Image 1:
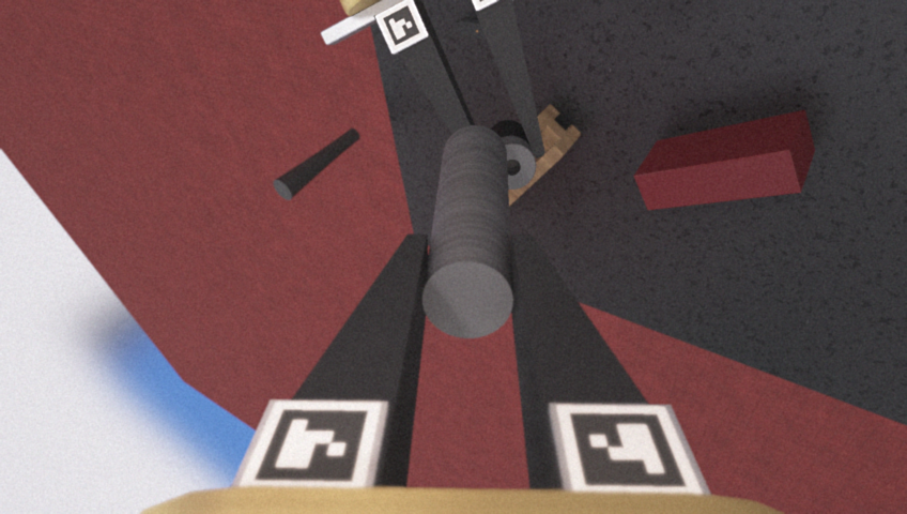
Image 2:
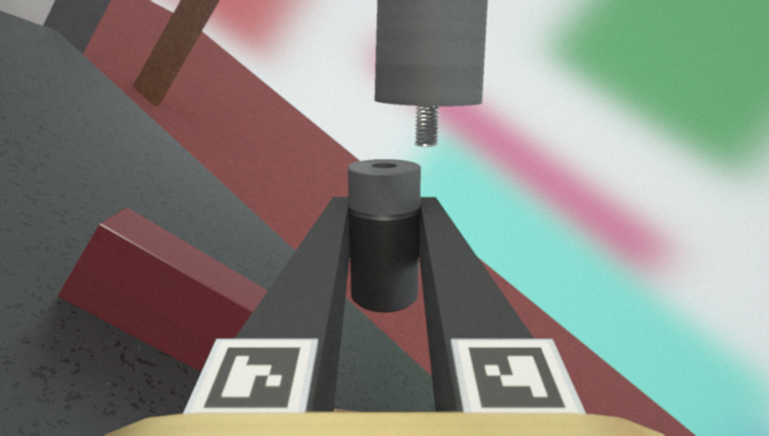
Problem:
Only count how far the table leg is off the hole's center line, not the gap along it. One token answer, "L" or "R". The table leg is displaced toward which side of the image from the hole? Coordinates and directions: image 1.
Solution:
L

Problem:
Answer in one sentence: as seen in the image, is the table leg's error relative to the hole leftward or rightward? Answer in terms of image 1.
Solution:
Its error is leftward.

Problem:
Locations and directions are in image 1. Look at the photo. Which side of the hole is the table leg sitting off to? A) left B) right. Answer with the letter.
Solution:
A

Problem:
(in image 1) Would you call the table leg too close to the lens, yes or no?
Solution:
Yes
